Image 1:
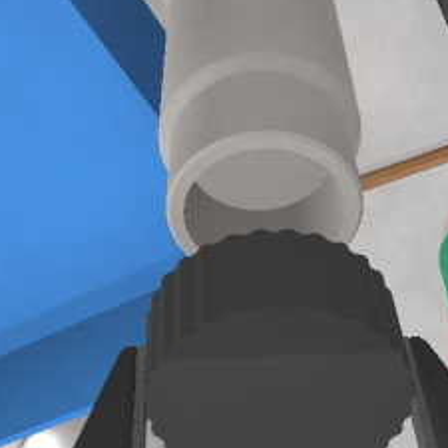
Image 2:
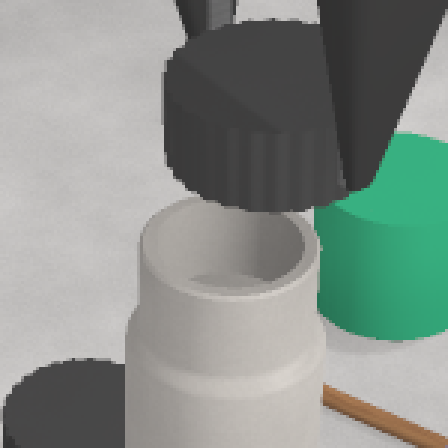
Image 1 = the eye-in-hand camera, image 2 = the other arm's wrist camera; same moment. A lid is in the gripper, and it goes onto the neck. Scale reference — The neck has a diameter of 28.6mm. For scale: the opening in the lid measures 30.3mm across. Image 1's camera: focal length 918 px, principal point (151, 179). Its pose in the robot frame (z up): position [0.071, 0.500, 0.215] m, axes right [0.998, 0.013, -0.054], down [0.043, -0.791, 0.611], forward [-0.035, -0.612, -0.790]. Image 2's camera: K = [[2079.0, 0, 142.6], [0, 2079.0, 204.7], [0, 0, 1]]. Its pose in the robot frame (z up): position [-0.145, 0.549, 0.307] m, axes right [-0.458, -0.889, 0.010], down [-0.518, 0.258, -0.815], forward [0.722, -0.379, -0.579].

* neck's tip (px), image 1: (264, 213)
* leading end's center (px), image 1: (269, 323)
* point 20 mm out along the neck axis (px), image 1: (270, 313)
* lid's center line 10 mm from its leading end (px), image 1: (275, 379)
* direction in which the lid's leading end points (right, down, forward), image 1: [0.03, -0.59, 0.81]
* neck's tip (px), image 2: (230, 242)
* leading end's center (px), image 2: (272, 151)
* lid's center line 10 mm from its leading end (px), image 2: (273, 96)
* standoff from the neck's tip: 15 mm
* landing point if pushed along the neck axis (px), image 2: (268, 227)
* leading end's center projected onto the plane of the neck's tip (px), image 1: (265, 252)
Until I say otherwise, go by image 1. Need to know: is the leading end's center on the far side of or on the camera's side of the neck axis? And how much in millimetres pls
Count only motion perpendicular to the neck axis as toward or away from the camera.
8 mm to the far side
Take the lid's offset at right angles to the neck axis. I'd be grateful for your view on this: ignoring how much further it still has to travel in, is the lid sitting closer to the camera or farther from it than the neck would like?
farther
